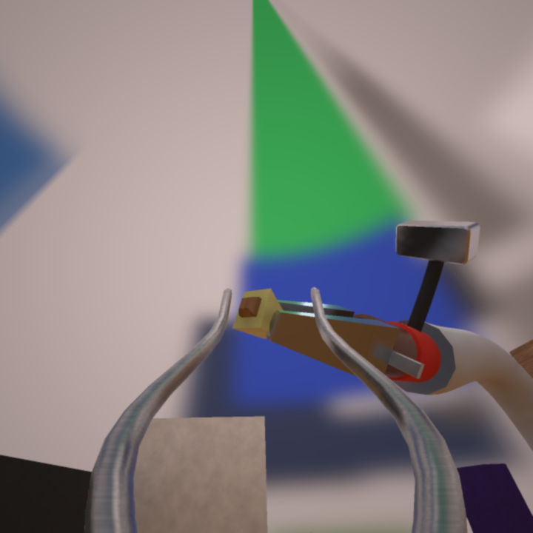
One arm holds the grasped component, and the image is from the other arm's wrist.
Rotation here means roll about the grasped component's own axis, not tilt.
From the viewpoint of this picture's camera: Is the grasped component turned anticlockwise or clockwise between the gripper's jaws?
Anticlockwise
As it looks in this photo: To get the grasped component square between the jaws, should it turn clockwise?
Yes
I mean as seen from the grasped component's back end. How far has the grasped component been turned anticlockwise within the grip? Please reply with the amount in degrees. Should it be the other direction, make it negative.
-27
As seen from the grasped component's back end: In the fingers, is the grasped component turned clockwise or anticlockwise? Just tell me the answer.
Clockwise
